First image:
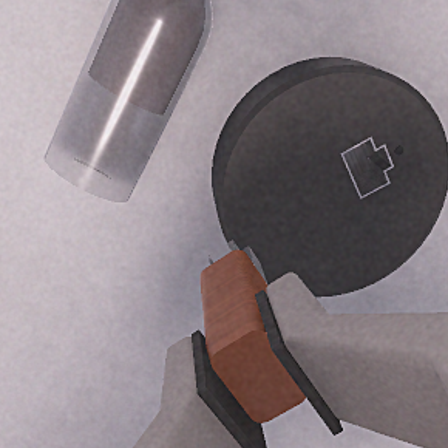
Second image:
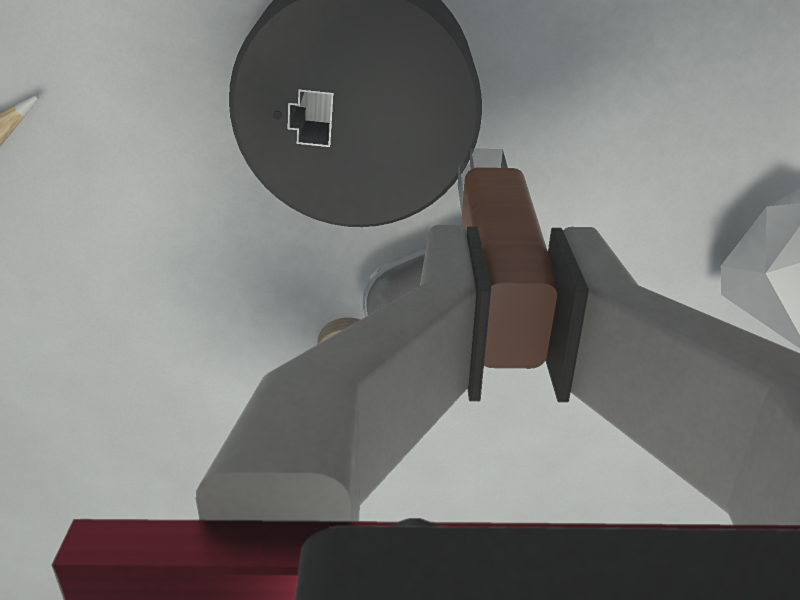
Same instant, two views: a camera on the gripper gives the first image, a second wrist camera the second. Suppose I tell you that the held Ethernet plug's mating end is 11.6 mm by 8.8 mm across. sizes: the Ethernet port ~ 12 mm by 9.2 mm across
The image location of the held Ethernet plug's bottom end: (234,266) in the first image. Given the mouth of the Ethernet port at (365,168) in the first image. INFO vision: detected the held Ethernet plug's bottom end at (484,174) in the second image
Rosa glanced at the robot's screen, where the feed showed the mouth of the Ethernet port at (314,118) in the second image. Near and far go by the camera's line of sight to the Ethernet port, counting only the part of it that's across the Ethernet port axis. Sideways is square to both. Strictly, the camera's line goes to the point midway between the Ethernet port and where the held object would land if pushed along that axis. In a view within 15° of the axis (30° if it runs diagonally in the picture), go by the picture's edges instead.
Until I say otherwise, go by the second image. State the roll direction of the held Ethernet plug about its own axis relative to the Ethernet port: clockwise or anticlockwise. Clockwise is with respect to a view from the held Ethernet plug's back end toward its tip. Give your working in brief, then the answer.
Across its tip, its midline runs from (463,173) to (505,174)
Matched to the Ethernet port, that would run from (463,171) to (504,176)
So it's rolled about 5° anticlockwise
=> anticlockwise
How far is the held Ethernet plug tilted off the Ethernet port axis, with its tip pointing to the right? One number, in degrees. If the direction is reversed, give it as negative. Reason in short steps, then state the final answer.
Tip at (484,174)
50 mm back along its center line: (513,313)
If it were straight, that would be at (516,304)
The difference has a component of 1.4 px to the left
At about 6.48 px/mm, that's 1.4 / 6.48 = 0.2 mm
Its back end leans asin(0.2 / 50) = 0° that way
=> 0
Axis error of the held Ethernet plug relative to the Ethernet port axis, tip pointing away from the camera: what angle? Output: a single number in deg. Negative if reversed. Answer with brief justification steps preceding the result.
Tip at (484,174)
50 mm back along its center line: (513,313)
If it were straight, that would be at (516,304)
The difference has a component of 9.2 px further from the camera
At about 5.42 px/mm, that's 9.2 / 5.42 = 1.7 mm
Its back end leans asin(1.7 / 50) = 2° that way, so its tip points nearer to the camera
=> -2
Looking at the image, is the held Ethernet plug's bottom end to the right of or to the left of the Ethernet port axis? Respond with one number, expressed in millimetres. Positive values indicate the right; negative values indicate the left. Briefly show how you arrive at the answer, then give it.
Tip at (484,174), Ethernet port at (314,118)
Gap along the axis ≈ 19.5 mm
Pushed straight in, it lands at (476,140)
Its miss has a component of 161.5 px to the right
Scale that way ≈ 4.33 px/mm
Offset = 161.5 / 4.33 = 37.3 mm
=> 37.3
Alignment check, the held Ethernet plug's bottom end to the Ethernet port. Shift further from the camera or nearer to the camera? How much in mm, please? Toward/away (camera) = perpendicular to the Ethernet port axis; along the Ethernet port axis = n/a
nearer, 4.9 mm
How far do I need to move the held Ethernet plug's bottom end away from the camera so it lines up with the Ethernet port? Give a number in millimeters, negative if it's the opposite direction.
-4.9
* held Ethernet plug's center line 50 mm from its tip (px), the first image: (257,368)
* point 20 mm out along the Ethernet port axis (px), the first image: (389,190)
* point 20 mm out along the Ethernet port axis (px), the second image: (305,151)
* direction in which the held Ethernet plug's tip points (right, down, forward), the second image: [0.01, -0.58, 0.82]
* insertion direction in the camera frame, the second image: [0.00, -0.55, 0.84]
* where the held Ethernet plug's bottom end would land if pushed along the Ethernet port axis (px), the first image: (227,239)
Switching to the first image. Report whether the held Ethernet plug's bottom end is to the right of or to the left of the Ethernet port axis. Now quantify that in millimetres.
left, 37.5 mm
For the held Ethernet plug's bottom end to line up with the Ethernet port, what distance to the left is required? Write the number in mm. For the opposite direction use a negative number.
-37.5
